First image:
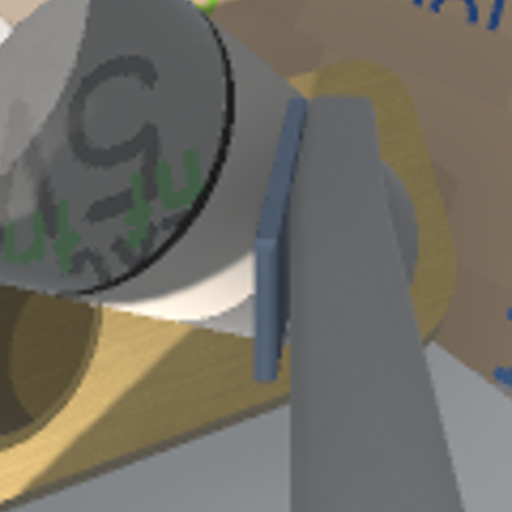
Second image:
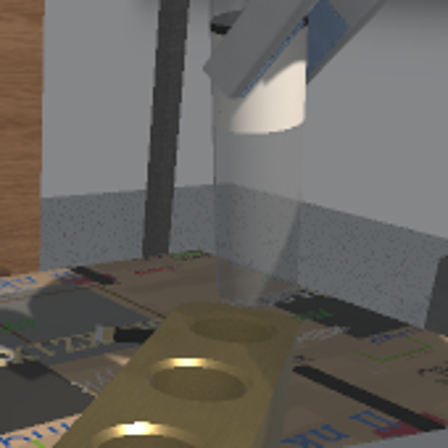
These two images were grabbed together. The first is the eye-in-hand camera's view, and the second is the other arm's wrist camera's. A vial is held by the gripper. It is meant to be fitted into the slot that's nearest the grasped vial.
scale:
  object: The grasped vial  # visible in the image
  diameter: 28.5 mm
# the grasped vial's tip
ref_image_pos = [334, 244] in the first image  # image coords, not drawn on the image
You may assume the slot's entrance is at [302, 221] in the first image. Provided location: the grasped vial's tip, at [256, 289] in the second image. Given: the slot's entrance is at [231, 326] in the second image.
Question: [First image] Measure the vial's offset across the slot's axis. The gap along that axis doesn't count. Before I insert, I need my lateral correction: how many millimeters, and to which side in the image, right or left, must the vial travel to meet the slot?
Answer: 6.7 mm, left

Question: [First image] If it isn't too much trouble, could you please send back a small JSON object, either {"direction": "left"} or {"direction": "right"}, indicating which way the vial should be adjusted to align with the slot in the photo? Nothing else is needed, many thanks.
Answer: {"direction": "left"}

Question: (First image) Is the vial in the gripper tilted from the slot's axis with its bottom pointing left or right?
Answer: right

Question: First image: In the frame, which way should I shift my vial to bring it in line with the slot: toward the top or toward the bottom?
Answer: top

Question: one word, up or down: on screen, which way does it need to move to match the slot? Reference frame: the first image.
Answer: up

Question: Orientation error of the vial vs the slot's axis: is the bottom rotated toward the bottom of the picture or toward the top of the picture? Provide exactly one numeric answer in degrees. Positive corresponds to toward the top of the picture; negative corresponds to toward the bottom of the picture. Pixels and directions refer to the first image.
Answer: -1
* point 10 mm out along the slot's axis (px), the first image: [297, 213]
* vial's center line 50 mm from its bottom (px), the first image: [227, 190]
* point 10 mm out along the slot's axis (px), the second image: [234, 299]
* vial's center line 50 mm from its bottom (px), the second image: [257, 149]
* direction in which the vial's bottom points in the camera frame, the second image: [0.08, 0.83, 0.56]
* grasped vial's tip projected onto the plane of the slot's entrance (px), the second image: [252, 325]
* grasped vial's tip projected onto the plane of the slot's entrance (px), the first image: [339, 253]

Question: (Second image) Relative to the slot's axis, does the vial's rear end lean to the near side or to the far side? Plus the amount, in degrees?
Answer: near side, 11°

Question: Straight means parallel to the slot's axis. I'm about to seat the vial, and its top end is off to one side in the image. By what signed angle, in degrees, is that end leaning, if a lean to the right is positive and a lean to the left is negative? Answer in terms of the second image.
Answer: -6°

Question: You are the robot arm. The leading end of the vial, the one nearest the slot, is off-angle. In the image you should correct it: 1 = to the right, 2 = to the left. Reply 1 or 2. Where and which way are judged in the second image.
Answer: 2
